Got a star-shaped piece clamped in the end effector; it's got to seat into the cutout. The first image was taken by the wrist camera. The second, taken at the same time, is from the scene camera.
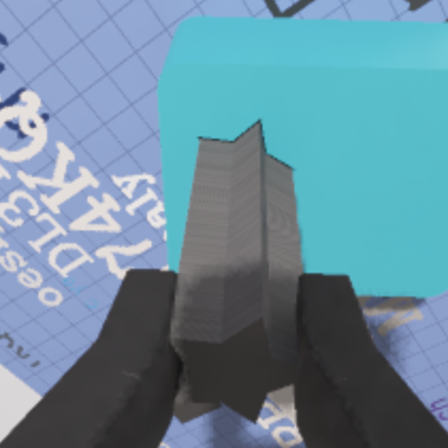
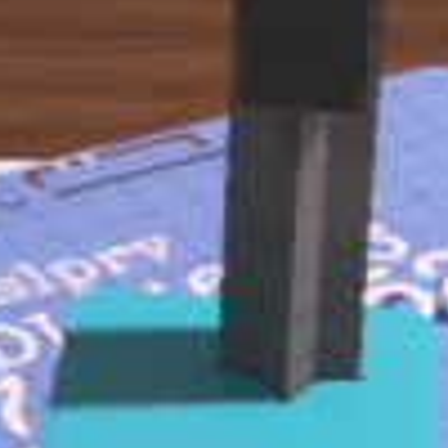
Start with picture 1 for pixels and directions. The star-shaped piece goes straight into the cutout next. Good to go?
Yes. It's lined up and straight, so guide it straight in.
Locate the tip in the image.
(241, 168)
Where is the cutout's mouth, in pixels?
(241, 168)
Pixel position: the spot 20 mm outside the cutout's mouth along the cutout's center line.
(240, 204)
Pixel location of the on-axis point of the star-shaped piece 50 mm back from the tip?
(237, 275)
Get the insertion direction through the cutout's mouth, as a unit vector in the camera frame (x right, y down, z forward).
[0.02, -0.64, 0.77]
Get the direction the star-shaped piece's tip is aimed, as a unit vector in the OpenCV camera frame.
[0.02, -0.64, 0.77]
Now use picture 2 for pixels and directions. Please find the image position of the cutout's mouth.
(289, 361)
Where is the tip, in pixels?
(289, 360)
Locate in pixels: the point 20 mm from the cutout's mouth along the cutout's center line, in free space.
(294, 268)
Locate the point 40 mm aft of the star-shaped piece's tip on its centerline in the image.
(300, 171)
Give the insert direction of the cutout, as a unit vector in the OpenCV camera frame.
[-0.03, 0.91, 0.42]
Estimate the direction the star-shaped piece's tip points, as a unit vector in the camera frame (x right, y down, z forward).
[-0.03, 0.91, 0.42]
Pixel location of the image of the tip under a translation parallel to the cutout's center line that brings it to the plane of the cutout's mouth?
(289, 361)
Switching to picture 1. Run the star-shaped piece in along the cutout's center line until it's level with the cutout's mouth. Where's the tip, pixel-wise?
(241, 168)
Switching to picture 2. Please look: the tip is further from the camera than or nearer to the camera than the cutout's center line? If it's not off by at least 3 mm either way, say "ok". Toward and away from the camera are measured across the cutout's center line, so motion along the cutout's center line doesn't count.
ok
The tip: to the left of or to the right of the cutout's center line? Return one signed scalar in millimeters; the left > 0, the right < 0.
0
